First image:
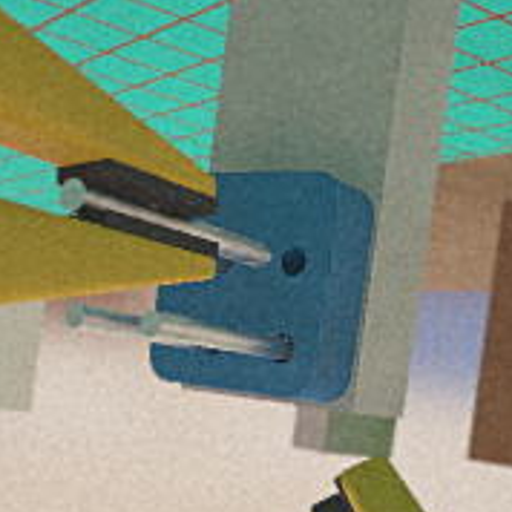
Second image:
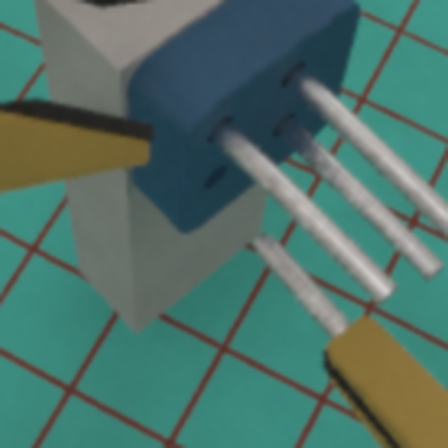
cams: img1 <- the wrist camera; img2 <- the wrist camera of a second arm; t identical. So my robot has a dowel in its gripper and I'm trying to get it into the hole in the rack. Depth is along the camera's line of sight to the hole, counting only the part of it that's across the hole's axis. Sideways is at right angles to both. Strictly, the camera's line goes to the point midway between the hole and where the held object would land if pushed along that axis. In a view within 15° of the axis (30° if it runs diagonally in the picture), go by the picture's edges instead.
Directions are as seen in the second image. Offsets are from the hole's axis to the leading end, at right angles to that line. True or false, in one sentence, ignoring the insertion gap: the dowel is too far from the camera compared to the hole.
False, it is not too far from the camera.

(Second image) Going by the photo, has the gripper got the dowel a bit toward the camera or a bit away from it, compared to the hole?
A bit toward the camera, 3 mm.

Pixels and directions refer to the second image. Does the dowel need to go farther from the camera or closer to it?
Farther from the camera, by 3 mm.

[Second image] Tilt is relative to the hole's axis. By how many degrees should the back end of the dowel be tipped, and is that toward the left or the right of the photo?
3°, toward the right.

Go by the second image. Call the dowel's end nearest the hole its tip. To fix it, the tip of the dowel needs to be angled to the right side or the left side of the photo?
It needs to be angled to the left side.

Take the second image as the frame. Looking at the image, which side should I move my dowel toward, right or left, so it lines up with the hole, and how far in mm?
Right, 2 mm
